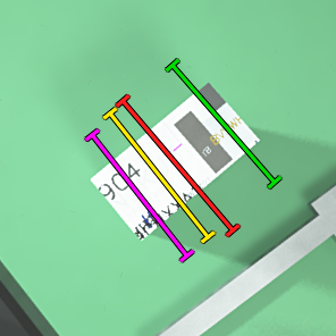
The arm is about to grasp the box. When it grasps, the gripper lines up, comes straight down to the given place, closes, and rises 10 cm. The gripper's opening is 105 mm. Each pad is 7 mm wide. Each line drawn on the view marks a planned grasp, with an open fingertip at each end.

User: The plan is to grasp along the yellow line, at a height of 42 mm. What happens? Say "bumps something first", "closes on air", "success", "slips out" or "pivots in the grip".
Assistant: success
